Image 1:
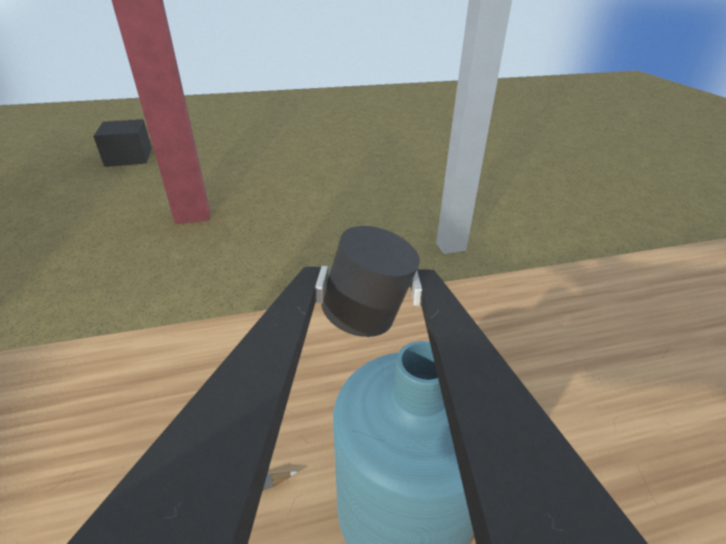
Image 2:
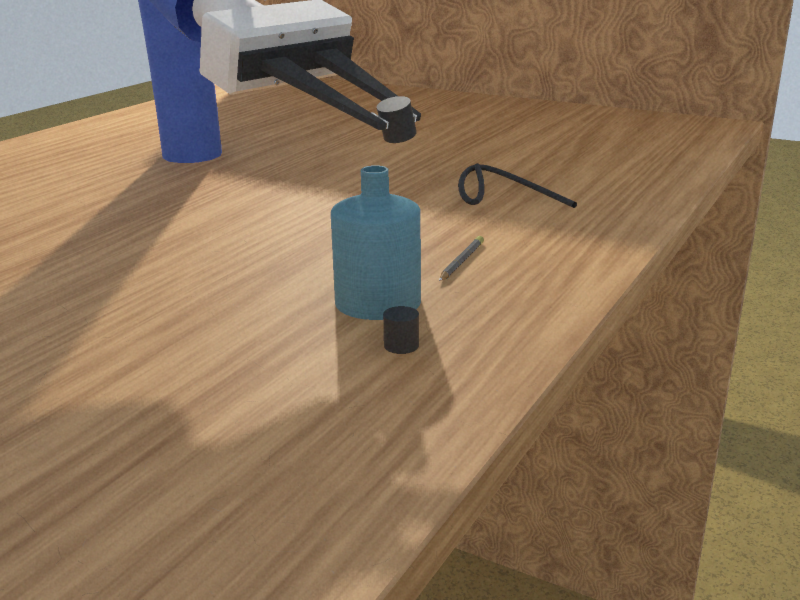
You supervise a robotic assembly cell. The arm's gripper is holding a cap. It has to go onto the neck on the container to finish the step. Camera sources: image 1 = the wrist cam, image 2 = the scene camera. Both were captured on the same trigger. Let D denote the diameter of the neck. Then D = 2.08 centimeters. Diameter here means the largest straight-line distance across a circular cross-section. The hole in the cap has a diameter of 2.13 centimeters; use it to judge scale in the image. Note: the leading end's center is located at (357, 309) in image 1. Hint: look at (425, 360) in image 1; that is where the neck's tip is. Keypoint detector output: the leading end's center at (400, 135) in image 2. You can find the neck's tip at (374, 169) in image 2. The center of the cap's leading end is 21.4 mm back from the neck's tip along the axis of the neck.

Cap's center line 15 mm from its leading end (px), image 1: (370, 275)
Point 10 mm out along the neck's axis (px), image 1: (428, 341)
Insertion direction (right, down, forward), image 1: [-0.01, 0.80, 0.60]
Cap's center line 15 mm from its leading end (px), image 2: (396, 117)
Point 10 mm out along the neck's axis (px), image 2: (374, 156)
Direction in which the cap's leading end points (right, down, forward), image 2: [0.20, 0.79, 0.58]
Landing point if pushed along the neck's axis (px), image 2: (400, 163)
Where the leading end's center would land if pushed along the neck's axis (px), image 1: (357, 353)
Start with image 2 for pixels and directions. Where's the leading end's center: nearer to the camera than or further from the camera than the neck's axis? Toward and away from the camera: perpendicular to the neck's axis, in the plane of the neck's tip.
Further
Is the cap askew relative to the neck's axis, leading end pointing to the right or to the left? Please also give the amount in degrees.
11° right
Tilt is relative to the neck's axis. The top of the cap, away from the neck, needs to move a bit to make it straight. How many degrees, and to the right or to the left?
11° to the right
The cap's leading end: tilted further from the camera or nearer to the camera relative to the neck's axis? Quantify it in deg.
11° further
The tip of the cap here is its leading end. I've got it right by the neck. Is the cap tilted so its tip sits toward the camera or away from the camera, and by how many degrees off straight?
Tip away from the camera, 11°
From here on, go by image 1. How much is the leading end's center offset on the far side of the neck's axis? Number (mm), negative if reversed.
0.6
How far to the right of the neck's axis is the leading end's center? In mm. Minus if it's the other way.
-24.7
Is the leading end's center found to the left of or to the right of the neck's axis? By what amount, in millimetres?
24.7 mm left
